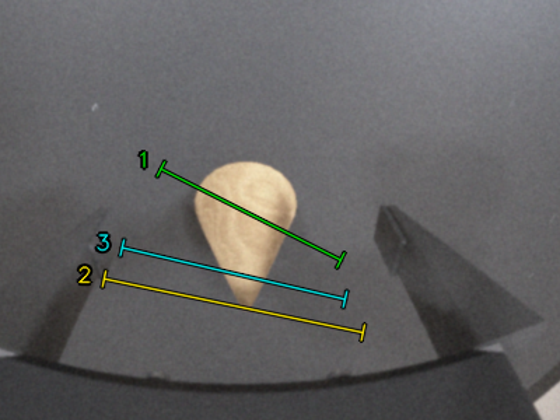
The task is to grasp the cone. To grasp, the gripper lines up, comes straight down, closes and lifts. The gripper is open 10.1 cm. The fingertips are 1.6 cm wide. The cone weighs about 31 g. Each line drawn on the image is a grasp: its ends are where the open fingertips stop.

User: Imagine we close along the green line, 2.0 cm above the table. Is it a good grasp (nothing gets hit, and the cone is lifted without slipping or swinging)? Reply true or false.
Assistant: true
